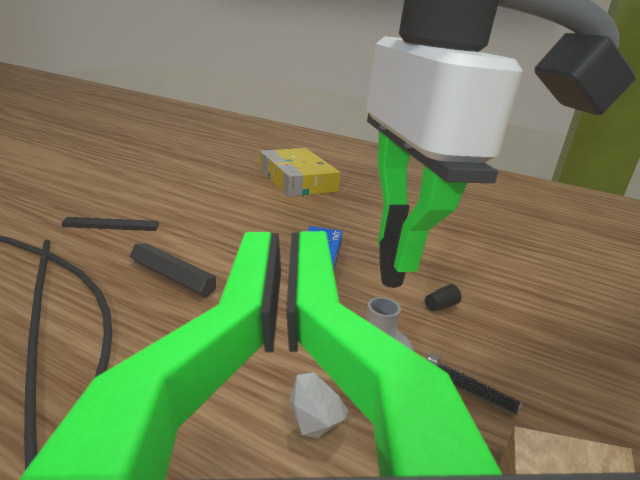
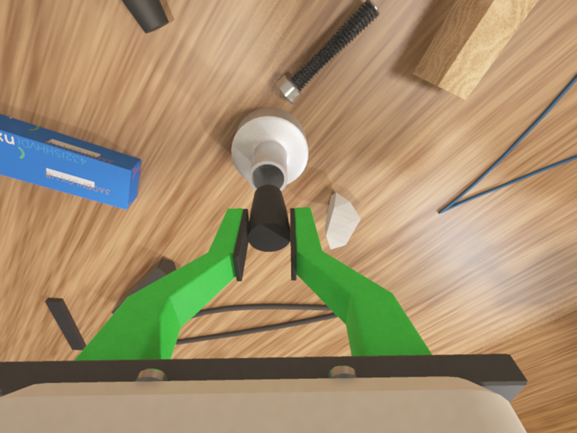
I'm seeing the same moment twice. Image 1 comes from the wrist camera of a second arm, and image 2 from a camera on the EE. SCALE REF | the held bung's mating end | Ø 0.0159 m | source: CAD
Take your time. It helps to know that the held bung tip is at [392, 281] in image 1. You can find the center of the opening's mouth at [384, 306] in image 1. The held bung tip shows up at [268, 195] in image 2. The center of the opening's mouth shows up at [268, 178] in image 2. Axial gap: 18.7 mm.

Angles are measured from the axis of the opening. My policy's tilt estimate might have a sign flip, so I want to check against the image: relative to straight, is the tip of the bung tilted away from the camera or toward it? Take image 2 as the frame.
The tip is tilted toward the camera.
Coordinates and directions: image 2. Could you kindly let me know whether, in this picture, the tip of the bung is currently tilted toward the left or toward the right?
The tip is tilted toward the left.
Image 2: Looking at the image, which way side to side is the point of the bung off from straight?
Left
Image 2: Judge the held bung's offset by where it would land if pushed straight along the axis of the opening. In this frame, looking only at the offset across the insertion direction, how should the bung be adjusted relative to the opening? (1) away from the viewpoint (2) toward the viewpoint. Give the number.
1
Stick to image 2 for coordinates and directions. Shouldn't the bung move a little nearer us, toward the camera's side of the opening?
No
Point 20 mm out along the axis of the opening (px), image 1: [389, 278]
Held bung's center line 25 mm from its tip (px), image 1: [394, 245]
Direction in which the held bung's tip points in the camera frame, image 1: [0.03, 0.85, 0.53]
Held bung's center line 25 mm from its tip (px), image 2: [269, 236]
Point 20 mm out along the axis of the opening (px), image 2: [266, 200]
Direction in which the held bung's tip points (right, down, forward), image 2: [-0.08, -0.68, 0.73]
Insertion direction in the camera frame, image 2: [-0.02, -0.58, 0.81]
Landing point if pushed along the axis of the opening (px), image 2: [269, 176]
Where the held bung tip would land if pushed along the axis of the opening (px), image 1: [387, 307]
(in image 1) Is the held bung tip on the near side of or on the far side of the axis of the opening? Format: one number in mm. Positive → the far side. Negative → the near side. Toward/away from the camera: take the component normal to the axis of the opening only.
-0.1
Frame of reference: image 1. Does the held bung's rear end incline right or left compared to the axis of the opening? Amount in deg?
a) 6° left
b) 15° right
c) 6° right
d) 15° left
a
